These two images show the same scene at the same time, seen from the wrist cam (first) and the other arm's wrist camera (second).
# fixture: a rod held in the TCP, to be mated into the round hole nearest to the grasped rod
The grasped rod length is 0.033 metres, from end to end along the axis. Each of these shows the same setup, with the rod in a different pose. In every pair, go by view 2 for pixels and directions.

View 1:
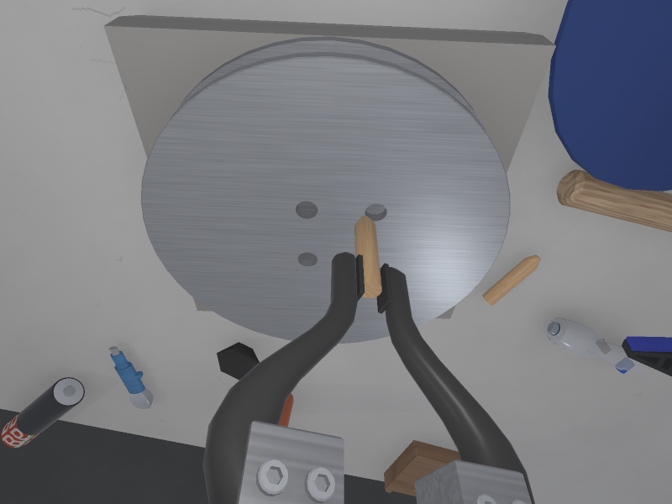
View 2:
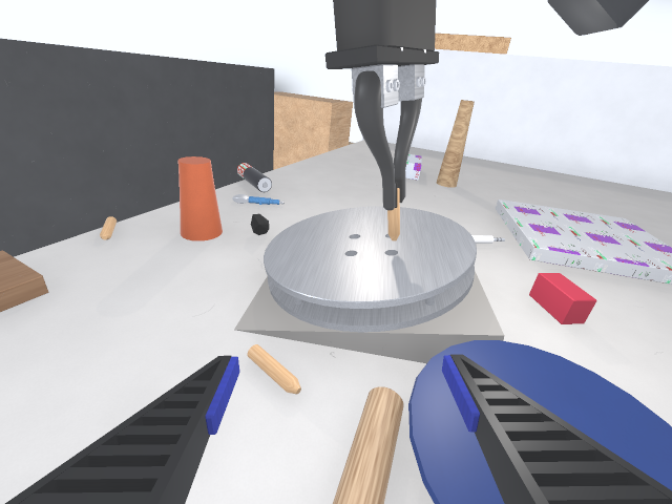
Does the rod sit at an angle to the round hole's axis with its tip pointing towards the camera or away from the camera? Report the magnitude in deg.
0°

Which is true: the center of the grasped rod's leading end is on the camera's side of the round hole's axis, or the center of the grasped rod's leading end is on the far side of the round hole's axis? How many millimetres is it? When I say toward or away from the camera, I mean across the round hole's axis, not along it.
Far side, 5 mm

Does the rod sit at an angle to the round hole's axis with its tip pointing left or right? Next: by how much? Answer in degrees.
0°

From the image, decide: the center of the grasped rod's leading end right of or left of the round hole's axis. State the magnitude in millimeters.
Right, 2 mm

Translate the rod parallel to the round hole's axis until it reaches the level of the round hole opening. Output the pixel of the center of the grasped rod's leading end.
[394, 249]

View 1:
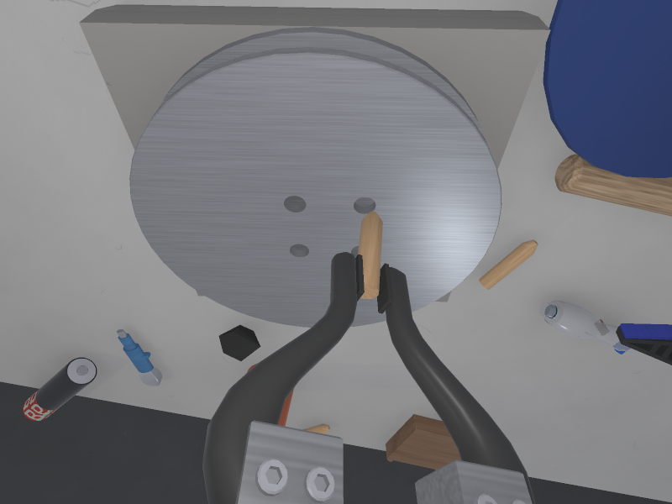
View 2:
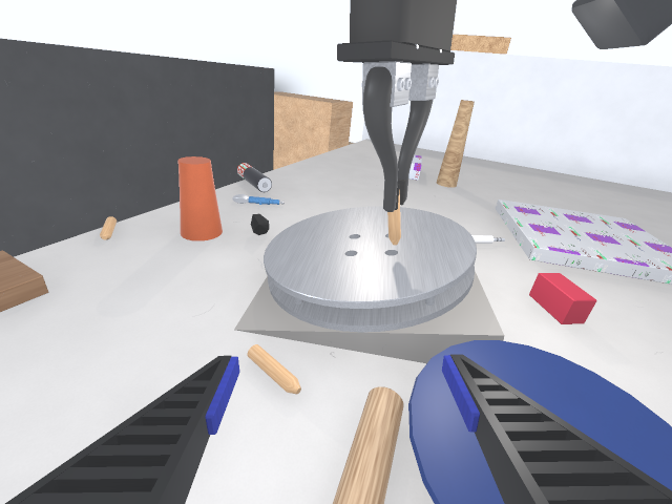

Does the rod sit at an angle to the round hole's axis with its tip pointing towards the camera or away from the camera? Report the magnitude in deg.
Towards, 5°

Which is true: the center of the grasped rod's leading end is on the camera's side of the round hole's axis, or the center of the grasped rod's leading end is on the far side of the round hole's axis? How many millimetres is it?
Camera's side, 2 mm

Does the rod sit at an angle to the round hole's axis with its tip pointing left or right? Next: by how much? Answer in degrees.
Right, 1°

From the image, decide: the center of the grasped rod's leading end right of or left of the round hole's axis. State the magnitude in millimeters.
Right, 2 mm

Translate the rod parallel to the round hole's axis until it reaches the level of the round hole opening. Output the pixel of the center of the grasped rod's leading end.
[395, 254]

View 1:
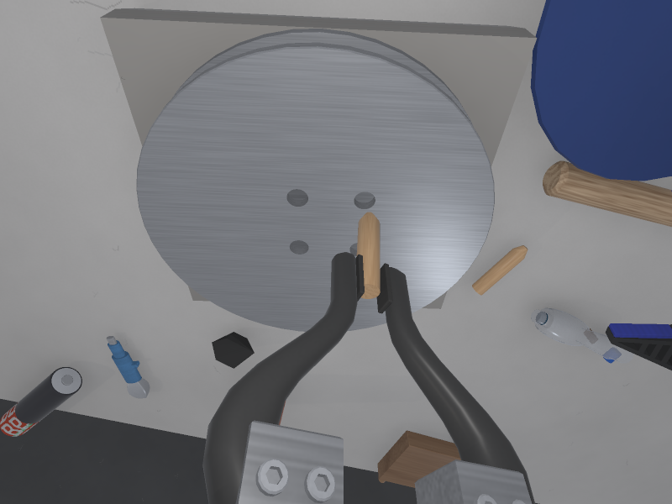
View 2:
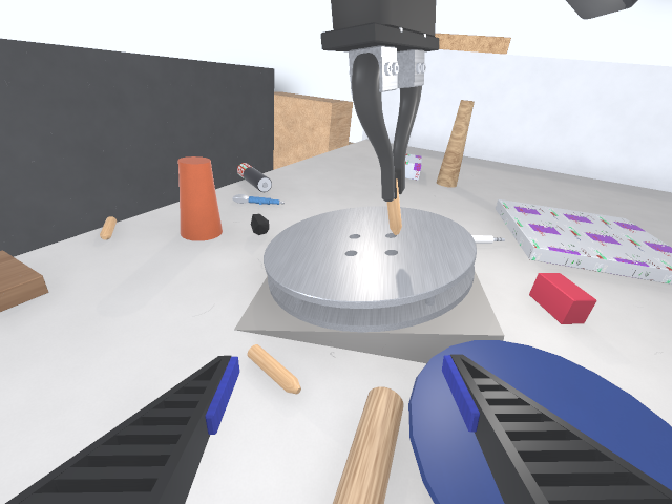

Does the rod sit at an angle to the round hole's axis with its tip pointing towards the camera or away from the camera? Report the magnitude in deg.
Towards, 3°

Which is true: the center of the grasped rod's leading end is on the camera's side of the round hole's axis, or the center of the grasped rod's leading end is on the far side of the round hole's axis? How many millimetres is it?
Camera's side, 1 mm

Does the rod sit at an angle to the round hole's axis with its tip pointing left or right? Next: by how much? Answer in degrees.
Right, 5°

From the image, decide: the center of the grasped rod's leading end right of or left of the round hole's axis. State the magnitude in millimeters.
Right, 3 mm

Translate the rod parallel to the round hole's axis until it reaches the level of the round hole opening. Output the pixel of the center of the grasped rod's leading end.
[396, 253]

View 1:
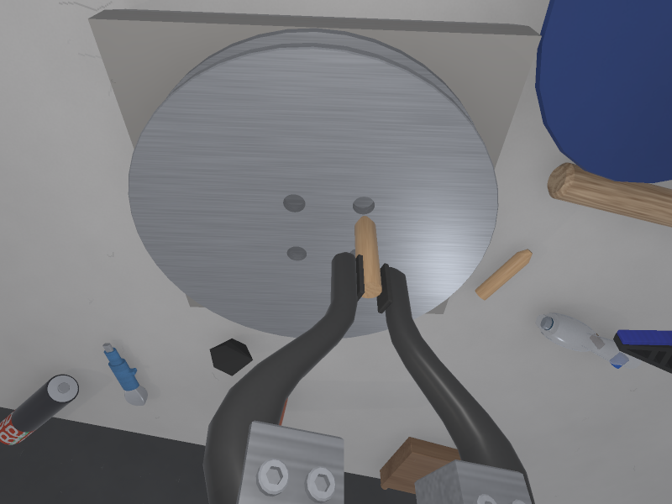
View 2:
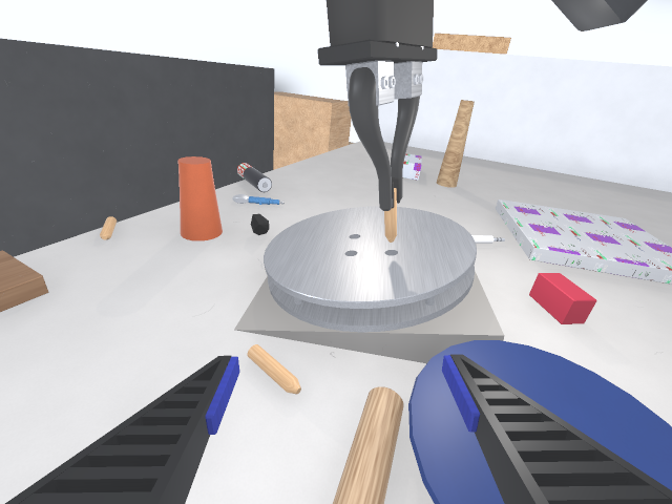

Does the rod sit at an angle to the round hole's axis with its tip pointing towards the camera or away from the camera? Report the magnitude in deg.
0°

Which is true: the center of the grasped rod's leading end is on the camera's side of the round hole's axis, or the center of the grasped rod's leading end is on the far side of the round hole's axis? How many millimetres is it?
0 mm

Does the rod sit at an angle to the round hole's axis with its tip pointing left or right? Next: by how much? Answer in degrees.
0°

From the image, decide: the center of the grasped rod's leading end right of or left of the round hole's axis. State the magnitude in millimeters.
0 mm

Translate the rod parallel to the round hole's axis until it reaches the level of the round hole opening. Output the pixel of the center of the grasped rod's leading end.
[391, 252]

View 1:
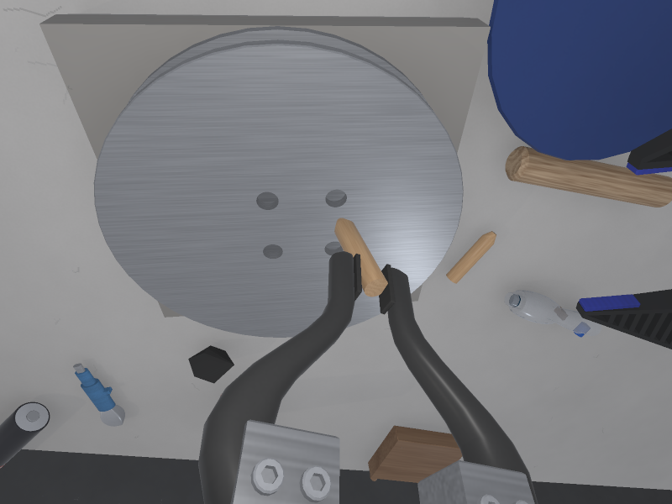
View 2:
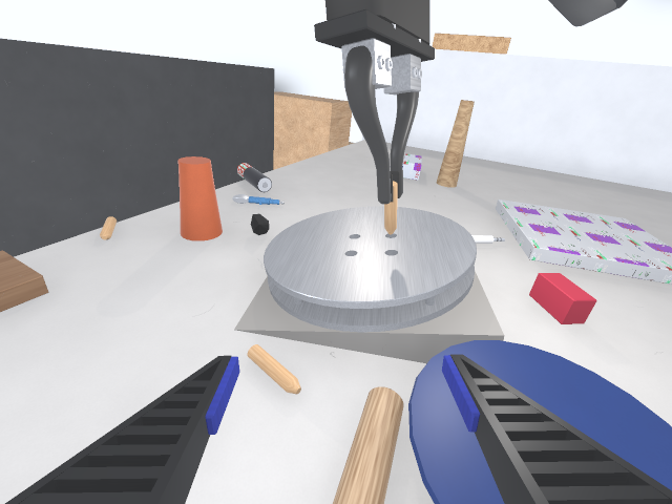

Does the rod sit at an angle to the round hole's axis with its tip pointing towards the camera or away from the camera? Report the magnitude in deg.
Away, 12°

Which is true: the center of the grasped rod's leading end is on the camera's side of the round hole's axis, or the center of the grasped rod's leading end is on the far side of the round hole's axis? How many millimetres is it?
0 mm

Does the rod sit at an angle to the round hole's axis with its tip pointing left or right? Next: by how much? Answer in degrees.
Left, 1°

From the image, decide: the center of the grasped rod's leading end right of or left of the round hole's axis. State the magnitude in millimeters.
0 mm

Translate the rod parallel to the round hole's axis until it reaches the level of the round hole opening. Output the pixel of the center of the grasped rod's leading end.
[391, 252]

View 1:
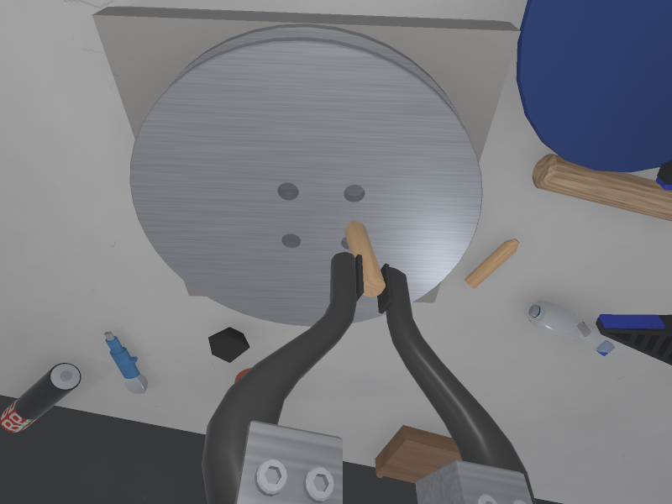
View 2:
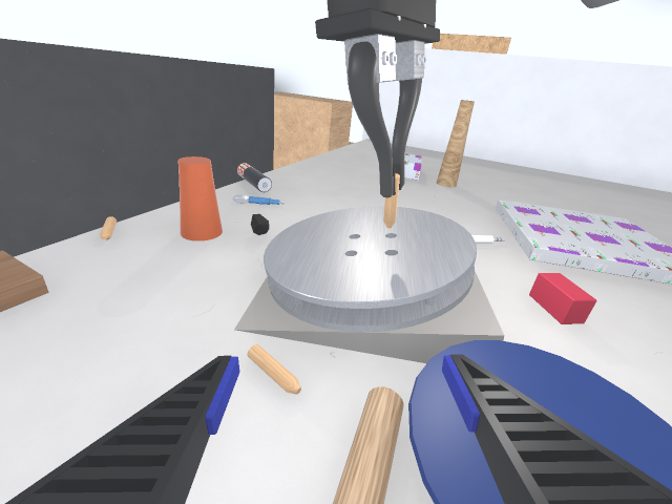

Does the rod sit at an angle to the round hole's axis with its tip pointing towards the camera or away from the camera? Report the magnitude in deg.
Away, 9°

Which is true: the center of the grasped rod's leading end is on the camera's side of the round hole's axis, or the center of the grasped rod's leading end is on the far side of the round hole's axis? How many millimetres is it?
Far side, 1 mm

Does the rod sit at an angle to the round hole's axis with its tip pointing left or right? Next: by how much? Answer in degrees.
Left, 5°

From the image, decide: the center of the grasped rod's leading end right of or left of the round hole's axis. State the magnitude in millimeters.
Left, 1 mm

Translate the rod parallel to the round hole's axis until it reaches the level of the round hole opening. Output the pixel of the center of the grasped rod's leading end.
[389, 252]
